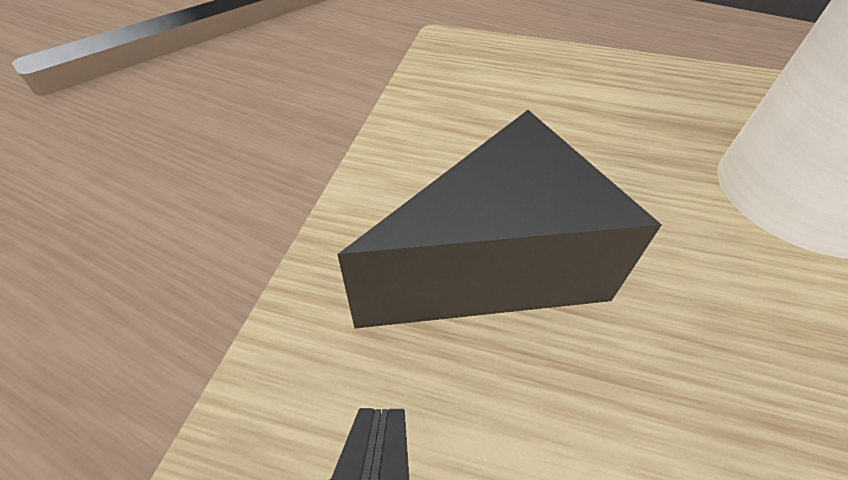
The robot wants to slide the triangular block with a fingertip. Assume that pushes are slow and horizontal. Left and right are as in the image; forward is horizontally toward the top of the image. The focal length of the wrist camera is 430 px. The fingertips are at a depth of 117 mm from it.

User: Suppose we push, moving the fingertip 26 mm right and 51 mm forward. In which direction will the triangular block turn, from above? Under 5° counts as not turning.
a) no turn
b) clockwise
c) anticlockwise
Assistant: b

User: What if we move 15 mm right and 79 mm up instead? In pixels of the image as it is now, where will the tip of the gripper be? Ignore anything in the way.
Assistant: (459, 252)

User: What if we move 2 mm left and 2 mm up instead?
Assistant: (375, 429)
